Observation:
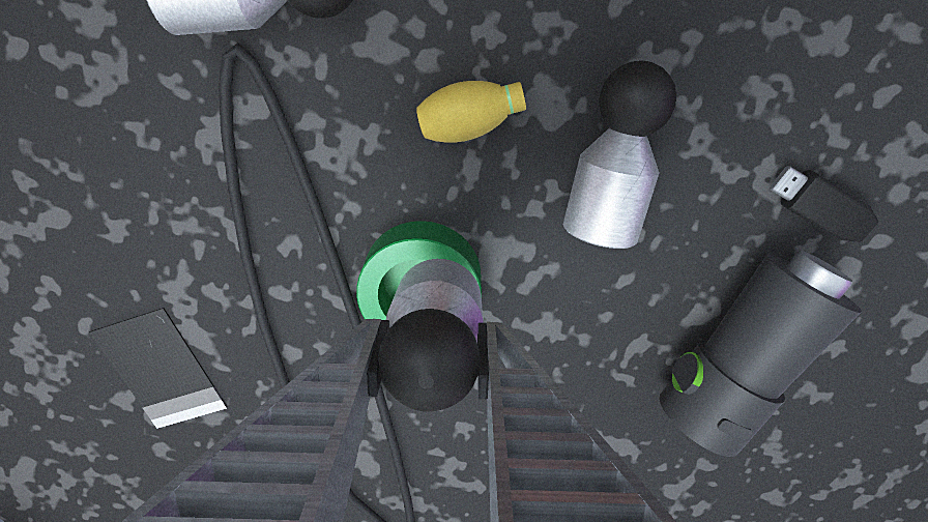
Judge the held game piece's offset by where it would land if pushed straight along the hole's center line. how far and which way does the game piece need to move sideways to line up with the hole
6 mm left
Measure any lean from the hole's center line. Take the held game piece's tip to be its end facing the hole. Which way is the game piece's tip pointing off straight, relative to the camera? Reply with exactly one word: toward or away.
away
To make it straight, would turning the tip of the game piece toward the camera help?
Yes
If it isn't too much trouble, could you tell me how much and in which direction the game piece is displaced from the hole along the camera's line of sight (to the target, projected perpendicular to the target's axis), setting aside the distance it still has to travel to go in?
12 mm toward the camera
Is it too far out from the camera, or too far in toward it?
Too far in toward the camera, 12 mm.
